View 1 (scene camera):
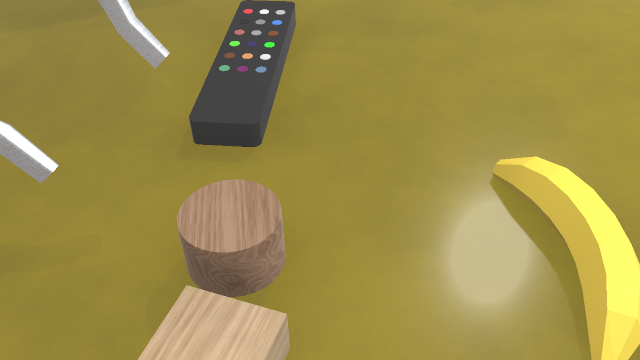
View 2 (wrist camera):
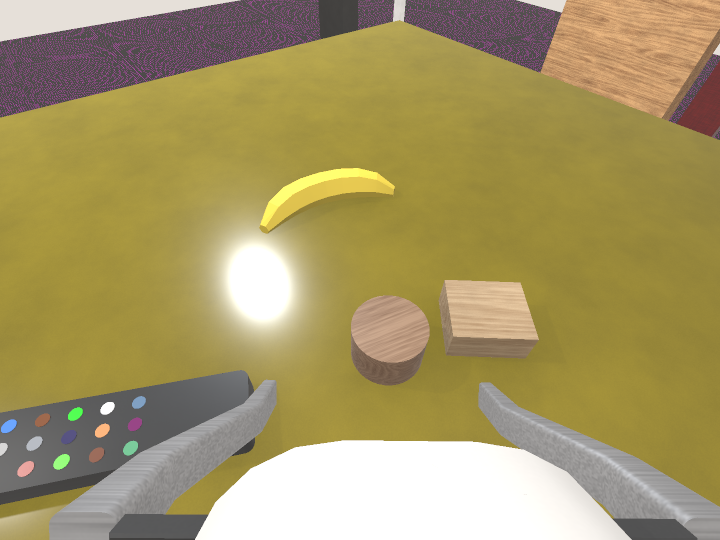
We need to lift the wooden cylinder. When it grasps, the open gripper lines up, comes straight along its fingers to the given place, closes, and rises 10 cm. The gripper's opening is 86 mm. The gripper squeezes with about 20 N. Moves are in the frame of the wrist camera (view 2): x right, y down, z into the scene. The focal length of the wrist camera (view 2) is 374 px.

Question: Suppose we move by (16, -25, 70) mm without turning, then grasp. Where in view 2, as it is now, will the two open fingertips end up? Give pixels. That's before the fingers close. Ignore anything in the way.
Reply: (327, 314) and (467, 316)

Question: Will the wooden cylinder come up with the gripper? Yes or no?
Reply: Yes

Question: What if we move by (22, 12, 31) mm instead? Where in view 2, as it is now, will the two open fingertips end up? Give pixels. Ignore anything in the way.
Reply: (332, 395) and (501, 397)

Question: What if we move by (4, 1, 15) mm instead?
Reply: (293, 385) and (477, 387)
